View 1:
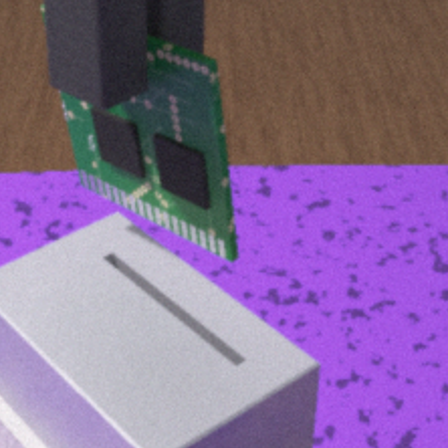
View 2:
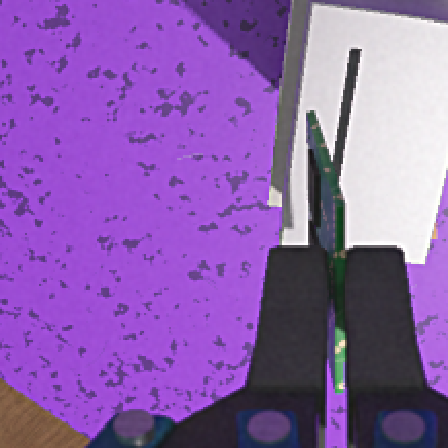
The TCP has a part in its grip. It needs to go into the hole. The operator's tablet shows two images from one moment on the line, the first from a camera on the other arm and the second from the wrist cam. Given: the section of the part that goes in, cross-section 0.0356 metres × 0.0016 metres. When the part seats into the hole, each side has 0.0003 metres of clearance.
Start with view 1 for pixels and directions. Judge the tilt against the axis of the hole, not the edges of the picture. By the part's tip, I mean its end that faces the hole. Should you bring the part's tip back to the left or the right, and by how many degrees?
The left, 5°
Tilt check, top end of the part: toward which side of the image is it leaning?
Left
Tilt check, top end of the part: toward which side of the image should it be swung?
Right
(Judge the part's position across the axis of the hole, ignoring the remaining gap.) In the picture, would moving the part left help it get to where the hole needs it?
No
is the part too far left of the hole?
yes
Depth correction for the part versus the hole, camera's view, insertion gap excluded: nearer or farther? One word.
nearer
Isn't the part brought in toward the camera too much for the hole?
No
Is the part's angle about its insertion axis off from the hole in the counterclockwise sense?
Yes.
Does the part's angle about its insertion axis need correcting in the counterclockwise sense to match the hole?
No.
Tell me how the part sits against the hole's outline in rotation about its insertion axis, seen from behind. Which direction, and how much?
Counterclockwise, 8 degrees
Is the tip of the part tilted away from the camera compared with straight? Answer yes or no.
yes
